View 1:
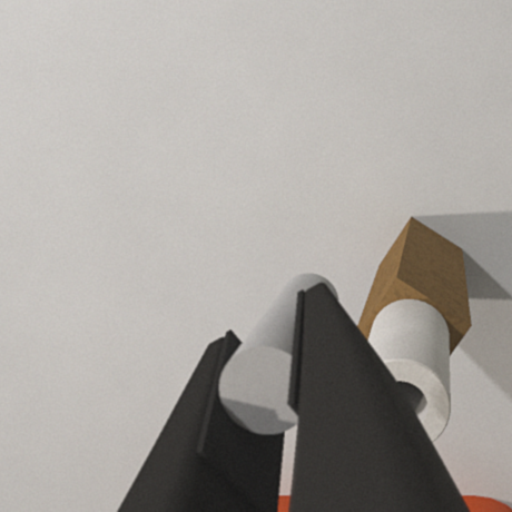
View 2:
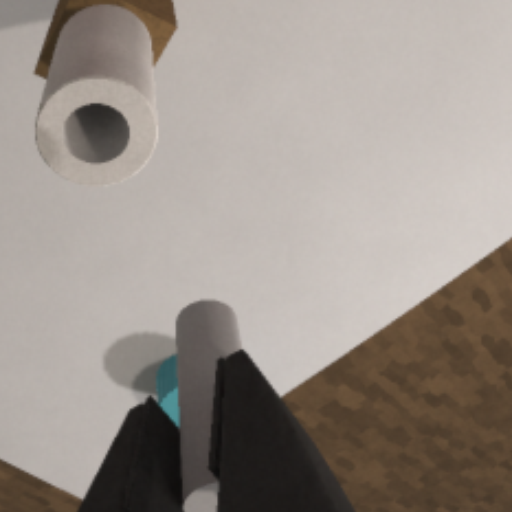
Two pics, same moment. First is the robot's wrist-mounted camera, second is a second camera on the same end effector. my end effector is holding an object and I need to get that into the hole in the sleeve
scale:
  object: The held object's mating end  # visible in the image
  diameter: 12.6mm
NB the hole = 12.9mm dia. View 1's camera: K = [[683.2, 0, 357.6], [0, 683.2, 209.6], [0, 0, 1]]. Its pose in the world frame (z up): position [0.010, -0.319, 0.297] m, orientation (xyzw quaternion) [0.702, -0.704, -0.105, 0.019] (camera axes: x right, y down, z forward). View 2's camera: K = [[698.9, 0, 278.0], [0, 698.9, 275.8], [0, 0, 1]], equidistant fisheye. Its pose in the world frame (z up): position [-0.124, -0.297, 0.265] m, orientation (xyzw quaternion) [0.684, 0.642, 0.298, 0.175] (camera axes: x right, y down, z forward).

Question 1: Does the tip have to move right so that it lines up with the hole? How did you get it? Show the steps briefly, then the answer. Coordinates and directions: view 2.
Tip at (206, 323), hole at (96, 134)
Gap along the axis ≈ 20.7 mm
Pushed straight in, it lands at (196, 258)
Its miss has a component of 92.8 px right
Scale that way ≈ 4.96 px/mm
Offset = 92.8 / 4.96 = 18.7 mm
Final answer: no
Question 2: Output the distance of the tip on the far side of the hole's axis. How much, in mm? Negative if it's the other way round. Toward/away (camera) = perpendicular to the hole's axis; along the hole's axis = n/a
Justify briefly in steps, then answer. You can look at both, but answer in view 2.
View 2: tip at (206, 323), hole at (96, 134)
View 1: tip at (309, 301), hole at (400, 406)
Let g be the gap along the axis, d the offset away from view 2's camera, and s the offset to the right in view 2
s ≈ 18.7 mm
In view 2 it looks 34.2 mm out along the axis: 0.45 g + 0.88 d - 0.14 s = 34.2
In view 1 it looks -17.4 mm out along the axis: 0.44 g - 0.89 d + 0.06 s = -17.4
Solving: g = 20.9 mm, d = 31.1 mm
Final answer: 31.1
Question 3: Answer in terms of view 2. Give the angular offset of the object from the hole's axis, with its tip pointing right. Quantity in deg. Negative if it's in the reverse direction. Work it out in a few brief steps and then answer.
Tip at (206, 323)
10 mm back along its center line: (210, 360)
If it were straight, that would be at (212, 360)
The difference has a component of 2.0 px left
At about 5.48 px/mm, that's 2.0 / 5.48 = 0.4 mm
Its rear end leans asin(0.4 / 10) = 2° that way, so its tip points right
Final answer: 2
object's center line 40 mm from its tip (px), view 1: (267, 387)
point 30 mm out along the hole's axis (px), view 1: (391, 476)
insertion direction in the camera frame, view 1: [0.12, -0.18, 0.98]
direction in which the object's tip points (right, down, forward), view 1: [0.09, -0.18, 0.98]
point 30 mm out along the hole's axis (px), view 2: (89, 223)
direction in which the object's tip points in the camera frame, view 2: [-0.15, -0.62, 0.77]
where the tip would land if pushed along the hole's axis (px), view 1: (326, 274)
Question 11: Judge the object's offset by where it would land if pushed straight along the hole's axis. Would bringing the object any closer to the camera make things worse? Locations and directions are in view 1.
Yes
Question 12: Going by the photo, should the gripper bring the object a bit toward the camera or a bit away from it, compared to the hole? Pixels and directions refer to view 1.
A bit away from the camera, 25.7 mm.
